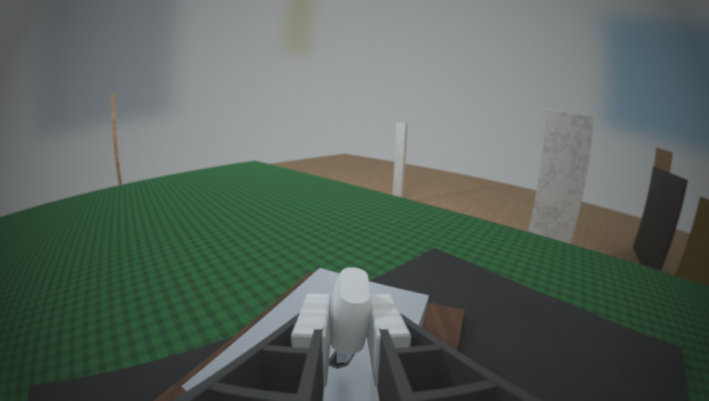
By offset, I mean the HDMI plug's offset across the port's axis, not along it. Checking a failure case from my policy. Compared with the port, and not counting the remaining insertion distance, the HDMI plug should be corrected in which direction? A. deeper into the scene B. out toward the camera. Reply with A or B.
A
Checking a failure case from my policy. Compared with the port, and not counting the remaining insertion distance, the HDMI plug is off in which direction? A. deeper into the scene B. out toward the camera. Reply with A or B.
B
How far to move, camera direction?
3.5 mm away from the camera.
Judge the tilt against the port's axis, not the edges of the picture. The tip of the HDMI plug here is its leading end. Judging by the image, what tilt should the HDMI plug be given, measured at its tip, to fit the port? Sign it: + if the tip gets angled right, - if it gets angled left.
6°
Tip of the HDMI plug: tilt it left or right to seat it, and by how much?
Right by 6°
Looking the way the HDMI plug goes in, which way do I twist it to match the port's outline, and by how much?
Clockwise, 26°
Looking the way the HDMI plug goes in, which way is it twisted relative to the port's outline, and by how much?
Counterclockwise, 26°
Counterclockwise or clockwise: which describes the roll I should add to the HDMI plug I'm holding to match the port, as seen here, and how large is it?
Clockwise, 26°.
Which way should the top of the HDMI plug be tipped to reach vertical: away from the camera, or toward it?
away
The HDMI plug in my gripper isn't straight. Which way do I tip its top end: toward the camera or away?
Away from the camera.
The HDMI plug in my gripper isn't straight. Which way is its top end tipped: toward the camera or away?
Toward the camera.
